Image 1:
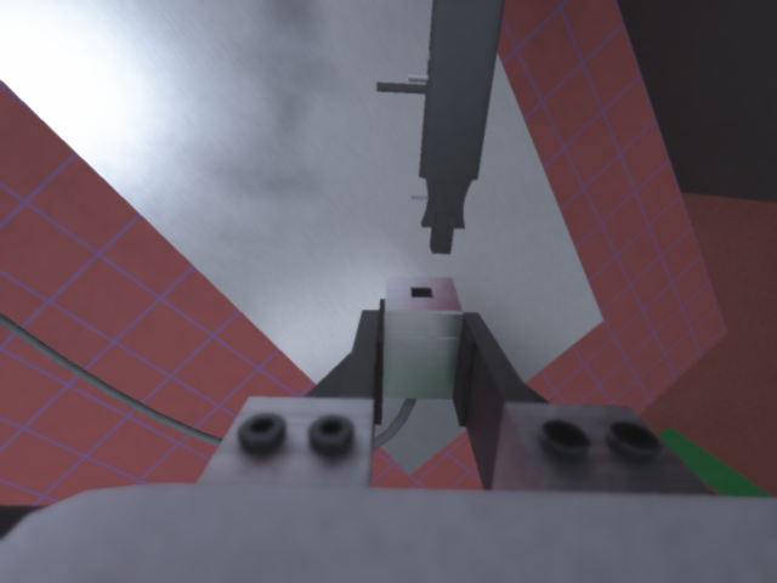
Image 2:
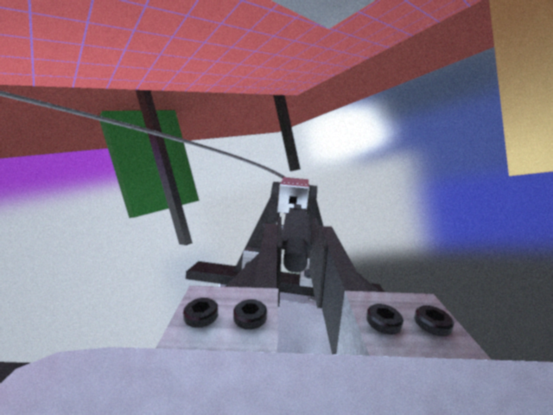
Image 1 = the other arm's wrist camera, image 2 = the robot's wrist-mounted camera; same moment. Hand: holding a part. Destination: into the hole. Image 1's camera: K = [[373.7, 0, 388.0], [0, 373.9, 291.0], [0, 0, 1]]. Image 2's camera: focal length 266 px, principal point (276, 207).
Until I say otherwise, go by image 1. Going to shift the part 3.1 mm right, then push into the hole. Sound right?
Not yet. That move goes the wrong way. Turn the part 3° clockwise, as seen from its back end. Shift the part 3.1 mm left. Then guide it straight in.
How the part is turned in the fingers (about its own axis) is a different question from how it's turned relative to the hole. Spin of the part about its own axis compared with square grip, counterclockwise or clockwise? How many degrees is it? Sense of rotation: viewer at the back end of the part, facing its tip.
Unclear from this view: somewhere between 11° clockwise and 19° counterclockwise. I'd look again from closer, or from another side.
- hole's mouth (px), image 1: (421, 292)
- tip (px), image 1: (439, 250)
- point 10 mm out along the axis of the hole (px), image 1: (424, 249)
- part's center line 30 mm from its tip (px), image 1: (459, 82)
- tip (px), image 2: (297, 207)
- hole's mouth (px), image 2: (292, 200)
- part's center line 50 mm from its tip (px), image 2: (295, 249)
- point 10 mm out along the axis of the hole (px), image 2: (291, 205)
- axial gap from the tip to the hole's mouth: 10.3 mm
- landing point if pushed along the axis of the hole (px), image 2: (298, 202)
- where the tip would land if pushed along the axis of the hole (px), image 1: (435, 294)
